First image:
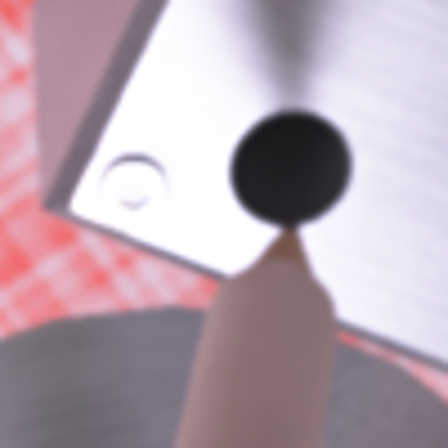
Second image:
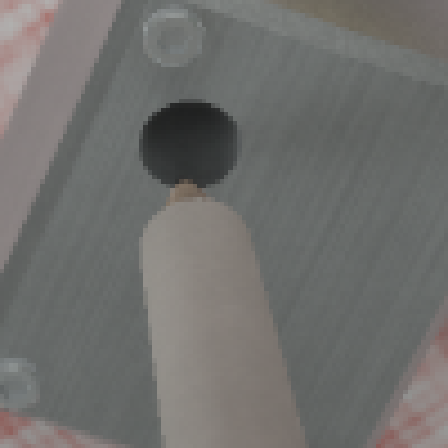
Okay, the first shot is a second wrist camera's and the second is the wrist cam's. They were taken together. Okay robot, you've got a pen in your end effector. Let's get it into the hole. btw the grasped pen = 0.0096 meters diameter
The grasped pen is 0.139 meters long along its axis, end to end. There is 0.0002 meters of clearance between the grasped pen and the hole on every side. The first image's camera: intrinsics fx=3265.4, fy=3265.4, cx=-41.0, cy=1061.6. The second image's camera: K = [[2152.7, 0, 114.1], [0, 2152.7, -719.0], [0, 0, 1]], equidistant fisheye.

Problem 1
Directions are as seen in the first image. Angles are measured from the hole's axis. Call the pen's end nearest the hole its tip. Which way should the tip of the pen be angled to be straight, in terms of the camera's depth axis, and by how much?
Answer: Toward the camera, 5°
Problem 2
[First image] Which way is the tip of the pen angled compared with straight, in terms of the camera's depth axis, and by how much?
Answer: Away from the camera, 5°
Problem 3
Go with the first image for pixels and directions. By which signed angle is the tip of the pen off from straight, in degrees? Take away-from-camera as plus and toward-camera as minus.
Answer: +5°
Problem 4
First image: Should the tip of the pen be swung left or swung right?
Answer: It should be swung left.
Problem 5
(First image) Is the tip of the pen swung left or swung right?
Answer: It's swung right.
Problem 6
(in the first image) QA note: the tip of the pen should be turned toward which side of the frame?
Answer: Left
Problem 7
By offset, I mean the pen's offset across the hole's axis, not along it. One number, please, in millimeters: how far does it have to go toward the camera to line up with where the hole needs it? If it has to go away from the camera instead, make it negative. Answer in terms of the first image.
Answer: +0.8 mm
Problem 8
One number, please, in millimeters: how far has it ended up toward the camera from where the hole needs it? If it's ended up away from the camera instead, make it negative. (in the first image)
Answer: -0.8 mm
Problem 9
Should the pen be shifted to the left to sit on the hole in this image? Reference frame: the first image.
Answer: No
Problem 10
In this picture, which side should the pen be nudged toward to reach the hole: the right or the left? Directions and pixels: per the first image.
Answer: It should be nudged toward the right.
